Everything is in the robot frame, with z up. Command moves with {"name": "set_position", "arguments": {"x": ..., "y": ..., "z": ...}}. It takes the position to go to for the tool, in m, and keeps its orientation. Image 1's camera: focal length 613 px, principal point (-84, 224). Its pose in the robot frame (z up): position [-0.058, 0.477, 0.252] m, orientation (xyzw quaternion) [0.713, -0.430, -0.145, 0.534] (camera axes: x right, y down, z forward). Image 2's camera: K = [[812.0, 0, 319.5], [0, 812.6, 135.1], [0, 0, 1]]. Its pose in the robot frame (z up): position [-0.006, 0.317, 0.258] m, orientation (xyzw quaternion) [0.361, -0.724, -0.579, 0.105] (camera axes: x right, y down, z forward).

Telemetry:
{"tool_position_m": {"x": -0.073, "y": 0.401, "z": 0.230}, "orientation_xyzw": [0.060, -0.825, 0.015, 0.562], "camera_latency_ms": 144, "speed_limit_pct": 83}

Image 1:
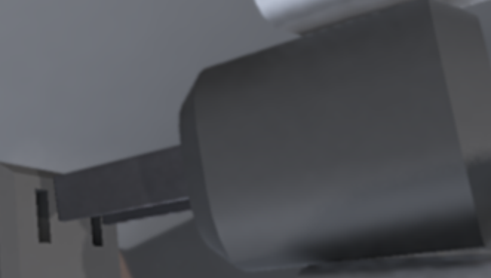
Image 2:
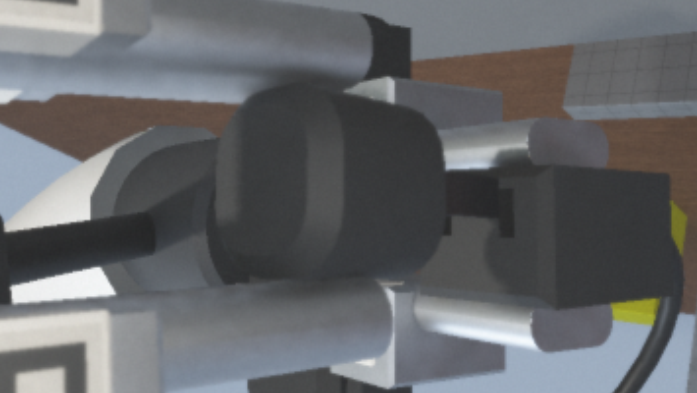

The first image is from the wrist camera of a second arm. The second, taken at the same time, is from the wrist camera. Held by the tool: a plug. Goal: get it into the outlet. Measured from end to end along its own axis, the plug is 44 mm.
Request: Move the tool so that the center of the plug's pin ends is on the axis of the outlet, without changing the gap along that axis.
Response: {"name": "set_position", "arguments": {"x": -0.074, "y": 0.400, "z": 0.232}}
